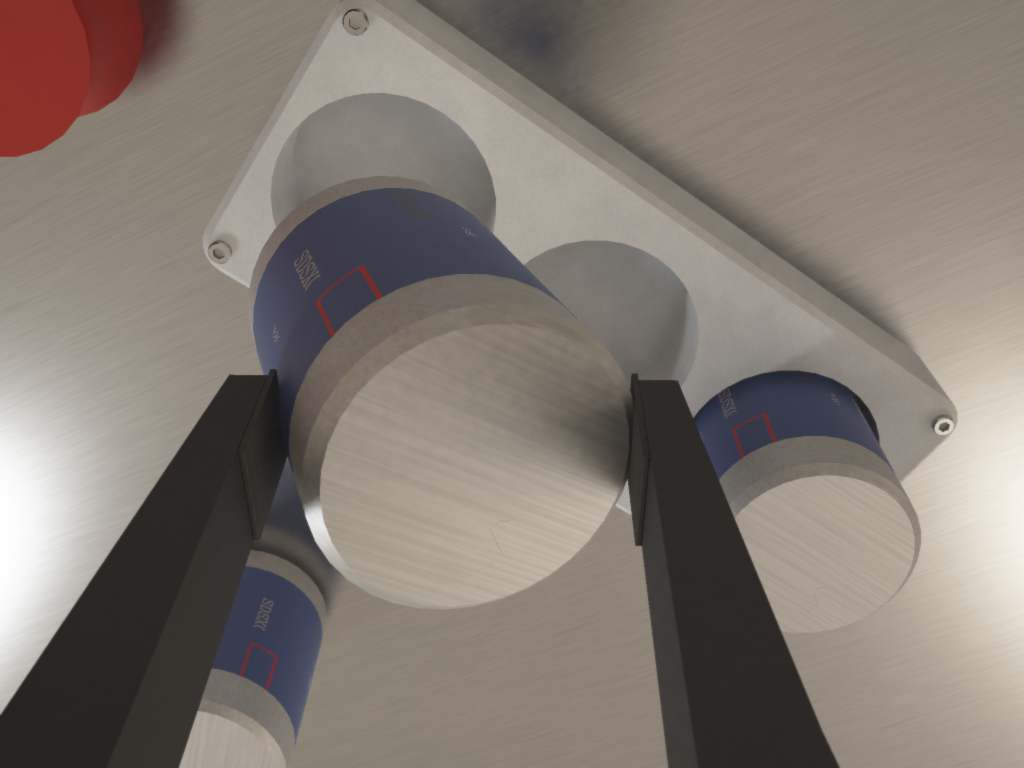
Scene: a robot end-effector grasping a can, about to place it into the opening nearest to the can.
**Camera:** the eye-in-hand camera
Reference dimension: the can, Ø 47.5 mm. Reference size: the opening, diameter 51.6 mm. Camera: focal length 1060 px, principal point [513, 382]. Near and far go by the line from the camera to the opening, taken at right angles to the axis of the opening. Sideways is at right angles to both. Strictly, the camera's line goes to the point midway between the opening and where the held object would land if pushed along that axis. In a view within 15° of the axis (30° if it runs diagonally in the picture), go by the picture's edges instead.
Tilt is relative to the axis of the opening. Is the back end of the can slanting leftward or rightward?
It slants rightward.
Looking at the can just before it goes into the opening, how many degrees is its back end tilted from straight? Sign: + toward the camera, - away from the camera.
+9°
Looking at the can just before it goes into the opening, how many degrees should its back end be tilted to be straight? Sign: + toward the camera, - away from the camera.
-9°
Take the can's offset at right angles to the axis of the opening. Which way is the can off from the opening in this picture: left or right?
right
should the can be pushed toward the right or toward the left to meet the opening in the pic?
toward the left
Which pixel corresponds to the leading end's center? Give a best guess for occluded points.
[376, 297]
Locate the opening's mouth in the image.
[383, 206]
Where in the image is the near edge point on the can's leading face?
[410, 187]
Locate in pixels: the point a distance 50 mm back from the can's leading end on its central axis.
[449, 420]
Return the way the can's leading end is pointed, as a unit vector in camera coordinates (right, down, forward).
[-0.32, -0.43, 0.84]
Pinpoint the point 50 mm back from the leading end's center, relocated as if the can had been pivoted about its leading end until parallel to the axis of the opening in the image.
[332, 435]
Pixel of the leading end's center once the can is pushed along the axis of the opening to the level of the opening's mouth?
[405, 209]
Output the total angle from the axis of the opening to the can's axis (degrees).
20°
